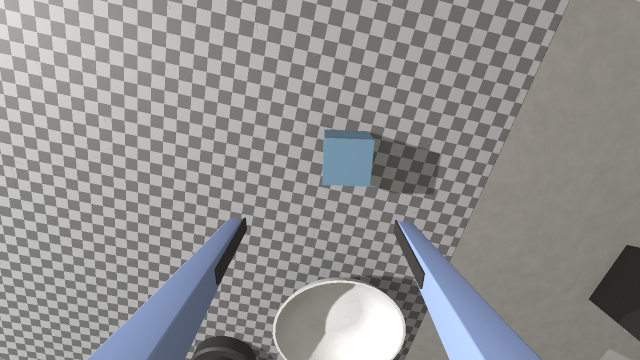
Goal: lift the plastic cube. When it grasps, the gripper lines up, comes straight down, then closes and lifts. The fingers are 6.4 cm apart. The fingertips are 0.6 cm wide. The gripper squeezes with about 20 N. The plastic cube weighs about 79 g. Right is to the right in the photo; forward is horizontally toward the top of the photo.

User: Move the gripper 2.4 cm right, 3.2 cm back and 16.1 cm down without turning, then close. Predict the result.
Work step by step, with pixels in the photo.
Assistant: Open fingertips: (313, 174) and (376, 175)
Their height above the table: 1.9 cm
Way in: clear.
The fingers overlap it by 2.6 cm from their tips.
Width at the pads: 4.4 cm
Once gripped, the pads press on it head-on.
Weight: about 79 g
Center of mass: (345, 156), 2.1 cm horizontally from the middle of where it's gripped
The pads can hold that.
Answer: It's held firmly, and lifts cleanly.

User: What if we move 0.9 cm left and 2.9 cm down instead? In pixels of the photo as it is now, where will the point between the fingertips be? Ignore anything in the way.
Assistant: (303, 198)

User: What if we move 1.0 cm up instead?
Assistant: (319, 236)

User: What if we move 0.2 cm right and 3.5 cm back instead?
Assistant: (325, 289)

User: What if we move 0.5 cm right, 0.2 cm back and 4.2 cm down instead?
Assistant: (329, 191)
